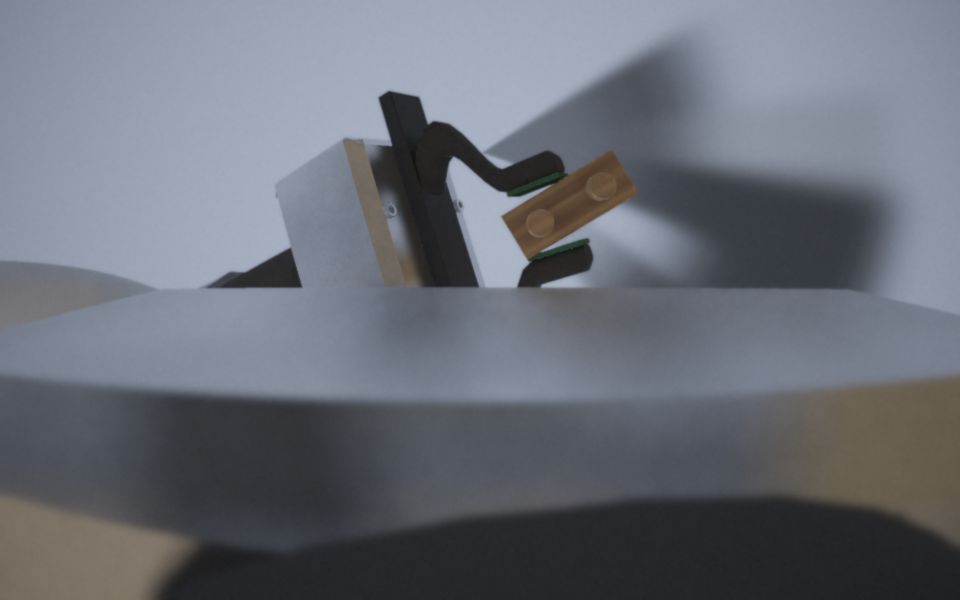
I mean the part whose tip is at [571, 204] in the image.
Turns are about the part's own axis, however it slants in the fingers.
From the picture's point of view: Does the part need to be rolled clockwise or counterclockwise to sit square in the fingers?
Clockwise
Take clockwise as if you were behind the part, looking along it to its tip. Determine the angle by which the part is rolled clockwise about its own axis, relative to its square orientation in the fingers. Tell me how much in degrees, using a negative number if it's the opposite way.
+13
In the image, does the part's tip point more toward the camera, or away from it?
Toward
